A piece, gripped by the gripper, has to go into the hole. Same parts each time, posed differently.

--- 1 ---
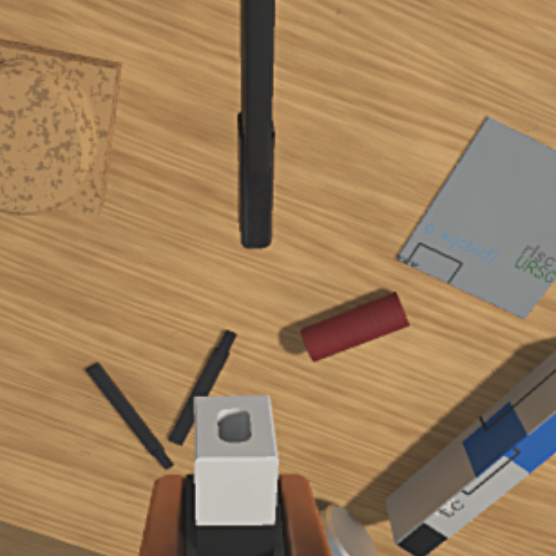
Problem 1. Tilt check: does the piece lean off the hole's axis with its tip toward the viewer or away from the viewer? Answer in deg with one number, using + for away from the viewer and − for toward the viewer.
13

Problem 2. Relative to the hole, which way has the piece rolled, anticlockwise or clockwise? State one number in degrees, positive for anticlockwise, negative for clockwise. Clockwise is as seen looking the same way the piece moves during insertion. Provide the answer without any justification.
1

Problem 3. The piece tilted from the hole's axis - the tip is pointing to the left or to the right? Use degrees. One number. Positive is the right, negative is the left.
1
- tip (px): (255, 232)
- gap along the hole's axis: 27 mm

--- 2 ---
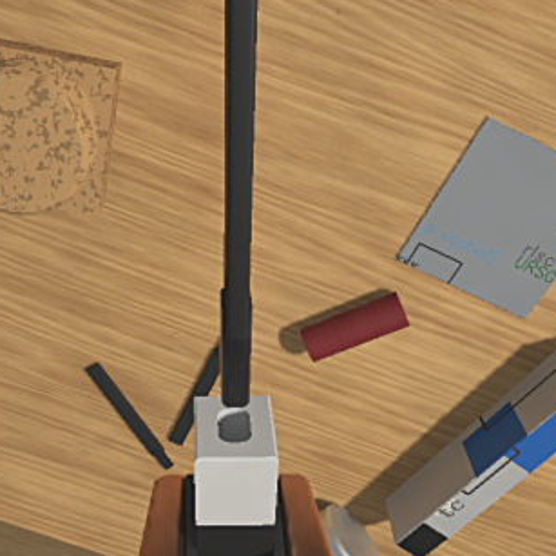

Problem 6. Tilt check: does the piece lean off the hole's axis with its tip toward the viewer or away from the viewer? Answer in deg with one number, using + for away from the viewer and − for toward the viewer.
0

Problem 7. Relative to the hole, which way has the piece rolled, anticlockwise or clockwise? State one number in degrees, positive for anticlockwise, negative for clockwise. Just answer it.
0

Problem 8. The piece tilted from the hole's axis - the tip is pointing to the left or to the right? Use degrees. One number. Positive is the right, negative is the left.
0
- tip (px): (234, 393)
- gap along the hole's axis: 6 mm

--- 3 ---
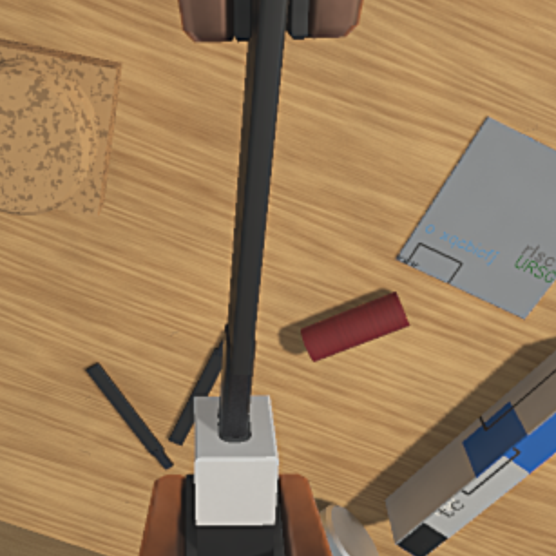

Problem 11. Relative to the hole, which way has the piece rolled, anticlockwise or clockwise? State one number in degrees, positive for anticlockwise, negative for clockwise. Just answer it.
2

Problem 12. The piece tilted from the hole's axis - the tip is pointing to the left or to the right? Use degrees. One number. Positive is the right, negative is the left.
-3
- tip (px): (232, 423)
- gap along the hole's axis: 0 mm

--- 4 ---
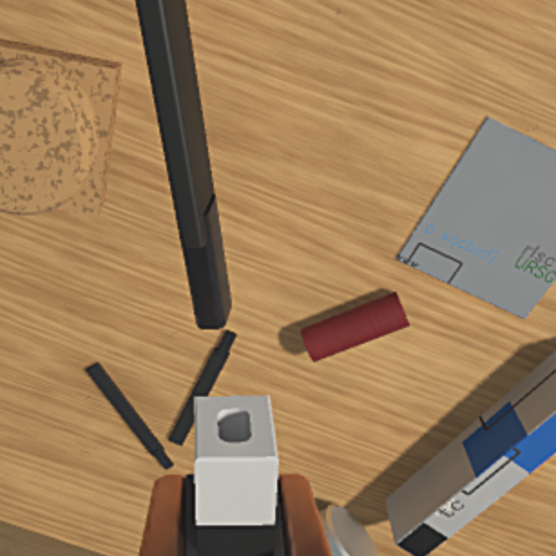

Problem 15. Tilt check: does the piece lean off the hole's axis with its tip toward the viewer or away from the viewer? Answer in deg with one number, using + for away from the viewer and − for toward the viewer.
0

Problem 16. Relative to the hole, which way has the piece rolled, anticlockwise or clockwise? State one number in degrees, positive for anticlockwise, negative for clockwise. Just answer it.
-13

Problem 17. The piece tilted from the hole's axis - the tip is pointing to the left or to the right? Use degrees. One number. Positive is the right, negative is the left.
8
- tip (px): (214, 316)
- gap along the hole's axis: 19 mm

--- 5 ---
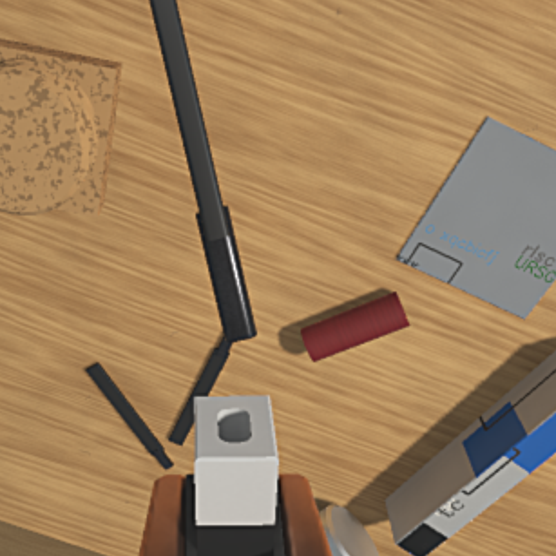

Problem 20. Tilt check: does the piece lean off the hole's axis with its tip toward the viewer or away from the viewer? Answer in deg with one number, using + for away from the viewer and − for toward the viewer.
-23

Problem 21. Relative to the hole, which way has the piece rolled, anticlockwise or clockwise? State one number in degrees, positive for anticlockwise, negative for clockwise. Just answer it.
1

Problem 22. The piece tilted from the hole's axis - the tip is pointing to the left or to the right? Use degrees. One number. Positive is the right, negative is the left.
14
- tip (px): (240, 335)
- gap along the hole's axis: 19 mm

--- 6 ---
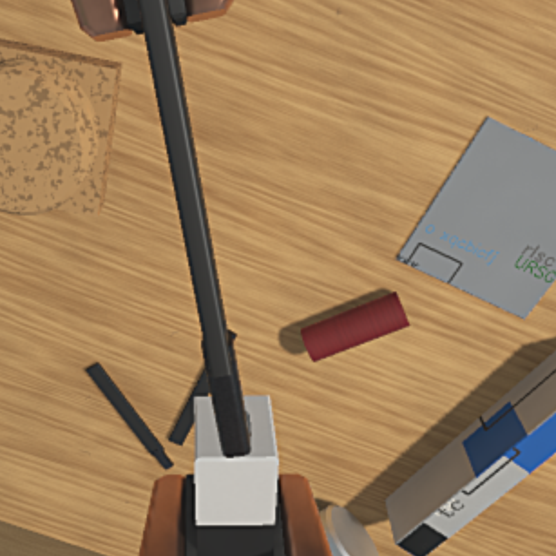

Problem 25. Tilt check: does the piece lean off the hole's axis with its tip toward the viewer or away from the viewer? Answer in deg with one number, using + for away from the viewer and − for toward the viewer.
-13

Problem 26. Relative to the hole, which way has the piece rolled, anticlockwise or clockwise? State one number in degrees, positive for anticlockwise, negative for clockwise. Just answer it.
0

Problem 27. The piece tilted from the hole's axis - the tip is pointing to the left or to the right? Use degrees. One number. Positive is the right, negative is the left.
10
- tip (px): (236, 445)
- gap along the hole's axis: 3 mm

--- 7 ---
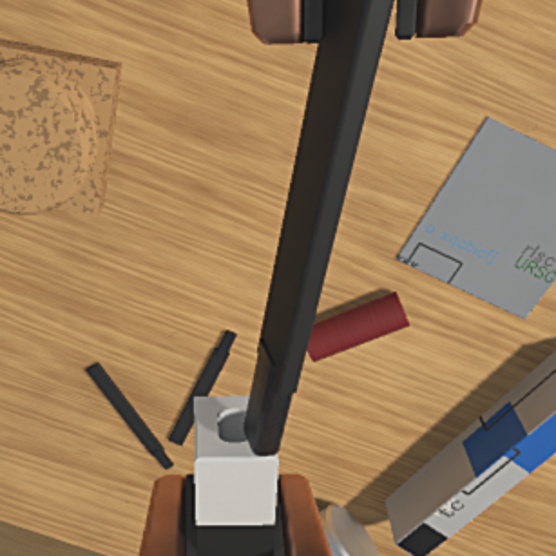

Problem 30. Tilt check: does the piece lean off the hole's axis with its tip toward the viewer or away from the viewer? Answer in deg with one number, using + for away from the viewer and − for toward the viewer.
1

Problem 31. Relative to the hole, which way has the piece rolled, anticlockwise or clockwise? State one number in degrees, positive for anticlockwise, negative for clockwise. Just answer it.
13

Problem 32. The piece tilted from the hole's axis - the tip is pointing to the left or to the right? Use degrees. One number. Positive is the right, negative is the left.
-7
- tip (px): (260, 439)
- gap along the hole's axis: 2 mm

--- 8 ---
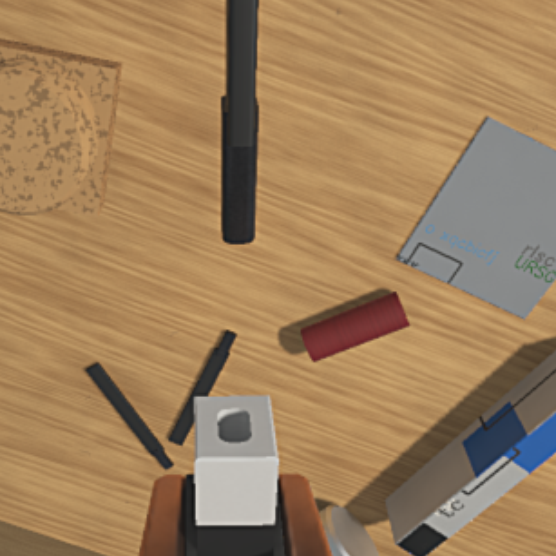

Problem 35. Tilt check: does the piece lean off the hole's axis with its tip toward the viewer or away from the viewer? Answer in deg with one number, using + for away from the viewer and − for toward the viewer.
0

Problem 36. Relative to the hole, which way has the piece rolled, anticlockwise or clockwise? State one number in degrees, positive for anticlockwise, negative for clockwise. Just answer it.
0

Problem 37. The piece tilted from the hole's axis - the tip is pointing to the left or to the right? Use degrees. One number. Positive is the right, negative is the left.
0
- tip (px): (237, 232)
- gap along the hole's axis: 29 mm
